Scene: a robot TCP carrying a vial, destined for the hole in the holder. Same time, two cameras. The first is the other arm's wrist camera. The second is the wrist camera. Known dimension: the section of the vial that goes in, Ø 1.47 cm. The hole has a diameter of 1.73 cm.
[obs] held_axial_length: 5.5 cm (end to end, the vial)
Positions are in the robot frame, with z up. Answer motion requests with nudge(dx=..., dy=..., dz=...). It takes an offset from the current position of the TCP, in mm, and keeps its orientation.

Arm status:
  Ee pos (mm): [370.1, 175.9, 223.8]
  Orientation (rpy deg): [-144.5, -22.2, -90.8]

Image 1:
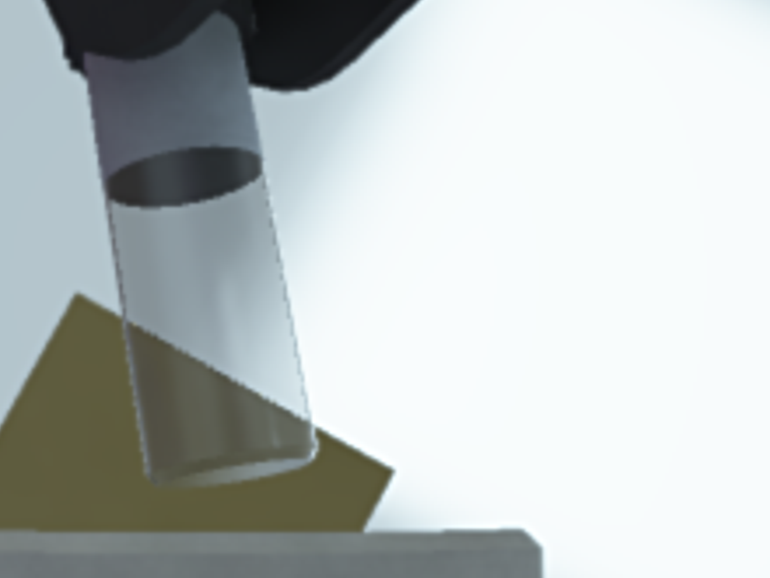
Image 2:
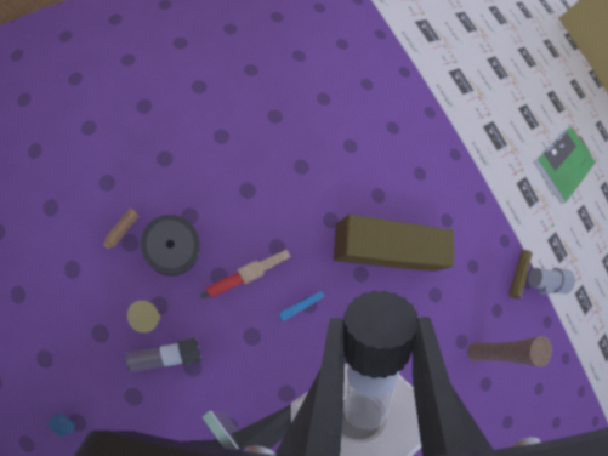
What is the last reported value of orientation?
[-144.5, -22.2, -90.8]
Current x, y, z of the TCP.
[370.1, 175.9, 223.8]
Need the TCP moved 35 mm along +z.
nudge(dx=0.0, dy=0.0, dz=35.0)
